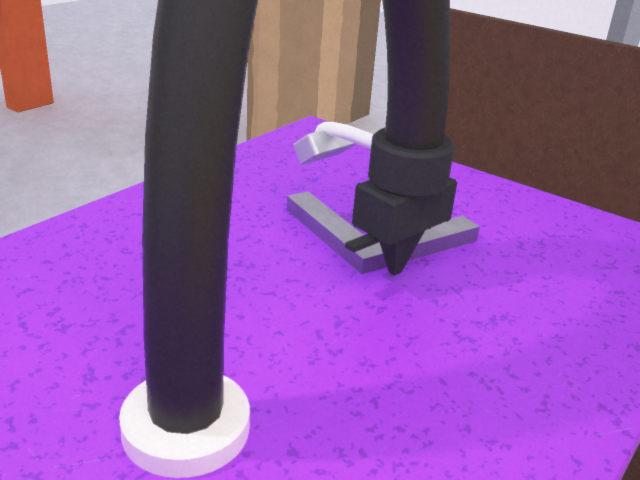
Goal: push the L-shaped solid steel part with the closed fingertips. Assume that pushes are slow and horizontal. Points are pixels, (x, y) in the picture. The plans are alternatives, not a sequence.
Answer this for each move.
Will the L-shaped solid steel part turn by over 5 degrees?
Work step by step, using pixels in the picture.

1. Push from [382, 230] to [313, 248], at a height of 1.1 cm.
Center of mass: [374, 234]
The line of the push goes through the center of mass.
That leaves almost no lever to turn it.
Answer: No.

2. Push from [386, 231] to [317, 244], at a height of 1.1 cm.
Center of mass: [374, 234]
Looking along the push, its line passes 0.2 cm left of the center of mass.
That leaves almost no lever to turn it.
Answer: No.

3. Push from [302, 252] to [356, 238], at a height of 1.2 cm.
Center of mass: [374, 234]
Looking along the push, its line passes 0.2 cm right of the center of mass.
That leaves almost no lever to turn it.
Answer: No.
